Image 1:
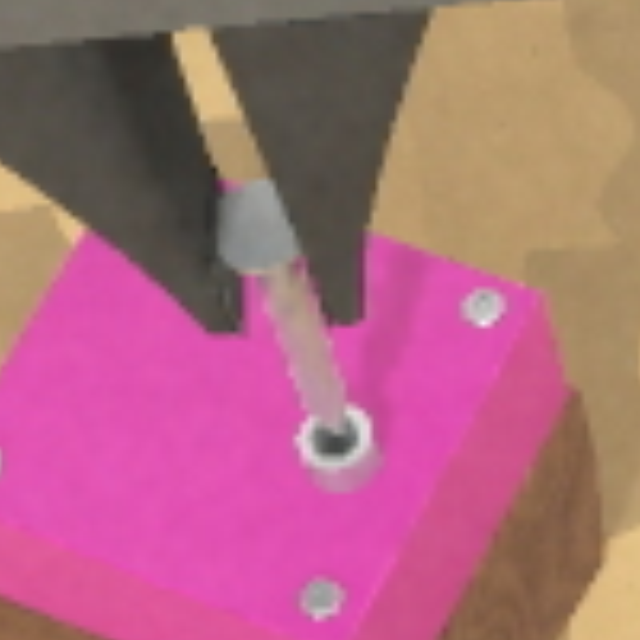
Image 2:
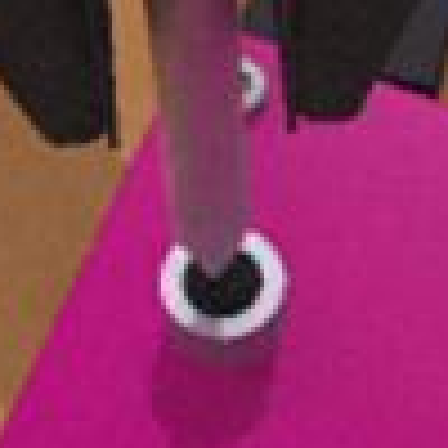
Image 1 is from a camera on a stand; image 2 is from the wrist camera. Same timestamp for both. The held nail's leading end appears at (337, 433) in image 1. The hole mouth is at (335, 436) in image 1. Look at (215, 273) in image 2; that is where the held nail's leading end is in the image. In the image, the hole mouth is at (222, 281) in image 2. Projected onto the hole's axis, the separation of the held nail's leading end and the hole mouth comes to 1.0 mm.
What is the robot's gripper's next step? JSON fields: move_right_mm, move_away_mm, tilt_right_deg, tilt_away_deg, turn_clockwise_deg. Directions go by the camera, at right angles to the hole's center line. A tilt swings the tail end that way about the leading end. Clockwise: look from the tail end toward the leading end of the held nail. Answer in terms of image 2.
{"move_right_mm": 0.5, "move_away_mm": -0.2, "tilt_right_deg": 0, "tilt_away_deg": 0, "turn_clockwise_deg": 0}
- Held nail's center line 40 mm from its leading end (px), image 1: (275, 263)
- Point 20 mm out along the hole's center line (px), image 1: (305, 354)
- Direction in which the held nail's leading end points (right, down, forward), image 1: [0.12, 0.52, 0.84]
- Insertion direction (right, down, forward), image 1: [0.12, 0.52, 0.84]
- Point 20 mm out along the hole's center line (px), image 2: (211, 152)
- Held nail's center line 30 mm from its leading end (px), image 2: (196, 63)
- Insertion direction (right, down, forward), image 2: [0.03, 0.36, 0.93]
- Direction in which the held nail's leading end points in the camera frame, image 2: [0.03, 0.36, 0.93]
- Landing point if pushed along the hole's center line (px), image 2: (215, 279)
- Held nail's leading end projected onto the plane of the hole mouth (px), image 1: (339, 437)
